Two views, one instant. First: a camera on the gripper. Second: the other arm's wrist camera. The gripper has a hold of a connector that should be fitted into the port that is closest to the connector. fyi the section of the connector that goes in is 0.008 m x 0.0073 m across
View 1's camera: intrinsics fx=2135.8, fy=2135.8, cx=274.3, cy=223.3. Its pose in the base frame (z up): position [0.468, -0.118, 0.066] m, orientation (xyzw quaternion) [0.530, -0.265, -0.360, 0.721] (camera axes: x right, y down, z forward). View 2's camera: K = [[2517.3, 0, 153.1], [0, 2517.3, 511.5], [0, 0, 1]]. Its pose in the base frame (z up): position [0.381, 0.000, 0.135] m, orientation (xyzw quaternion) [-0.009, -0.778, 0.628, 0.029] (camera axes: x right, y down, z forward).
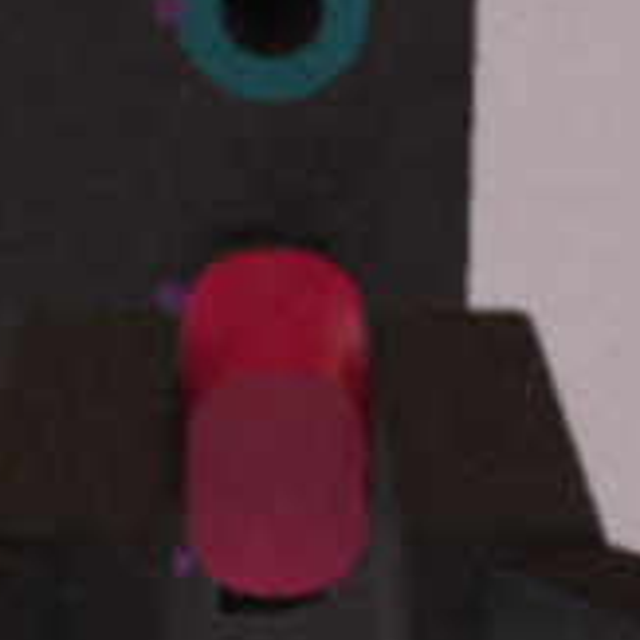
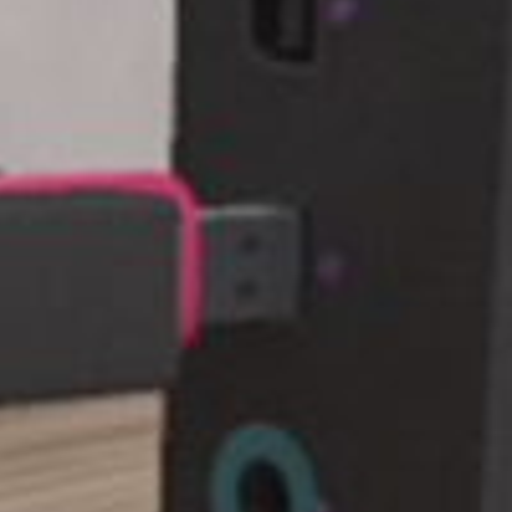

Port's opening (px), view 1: (271, 294)
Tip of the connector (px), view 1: (271, 296)
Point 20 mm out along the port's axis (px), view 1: (272, 409)
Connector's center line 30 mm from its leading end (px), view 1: (276, 482)
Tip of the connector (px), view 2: (272, 258)
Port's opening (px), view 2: (273, 258)
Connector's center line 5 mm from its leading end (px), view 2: (224, 261)
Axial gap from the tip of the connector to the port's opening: 0.2 mm
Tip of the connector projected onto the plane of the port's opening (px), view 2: (273, 258)
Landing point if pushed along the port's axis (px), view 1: (271, 295)
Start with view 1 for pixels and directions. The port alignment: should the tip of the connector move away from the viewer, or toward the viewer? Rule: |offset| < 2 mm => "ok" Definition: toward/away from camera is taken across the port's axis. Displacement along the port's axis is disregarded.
ok
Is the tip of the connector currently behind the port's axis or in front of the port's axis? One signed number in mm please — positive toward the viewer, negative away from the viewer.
0.0
